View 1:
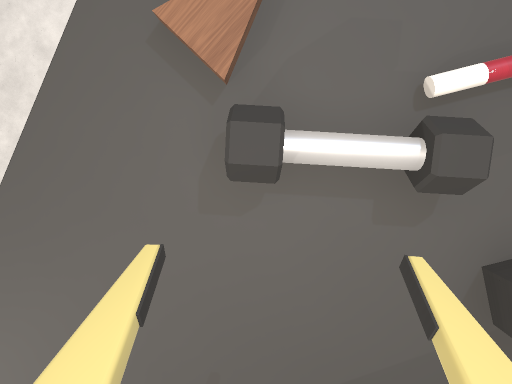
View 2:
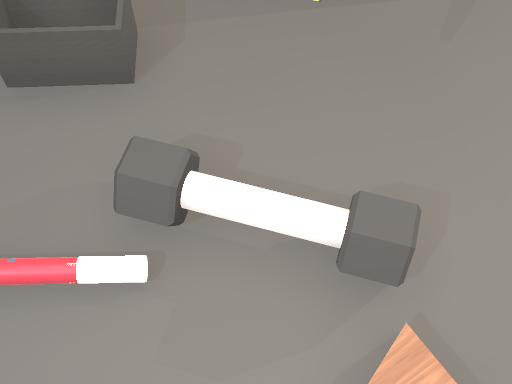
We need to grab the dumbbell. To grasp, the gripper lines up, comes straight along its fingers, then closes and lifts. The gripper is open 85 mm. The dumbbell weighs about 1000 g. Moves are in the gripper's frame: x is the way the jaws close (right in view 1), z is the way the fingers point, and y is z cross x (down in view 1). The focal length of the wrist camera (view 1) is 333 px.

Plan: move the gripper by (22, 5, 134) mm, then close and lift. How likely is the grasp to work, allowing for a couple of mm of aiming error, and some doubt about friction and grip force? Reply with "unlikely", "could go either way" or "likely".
unlikely

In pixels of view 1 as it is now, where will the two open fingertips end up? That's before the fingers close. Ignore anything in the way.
(246, 112) and (369, 117)

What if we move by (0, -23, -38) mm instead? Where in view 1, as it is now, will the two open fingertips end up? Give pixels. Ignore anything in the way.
(110, 304) and (484, 321)

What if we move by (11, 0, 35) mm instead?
(209, 192) and (401, 201)

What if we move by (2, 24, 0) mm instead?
(176, 290) and (388, 300)
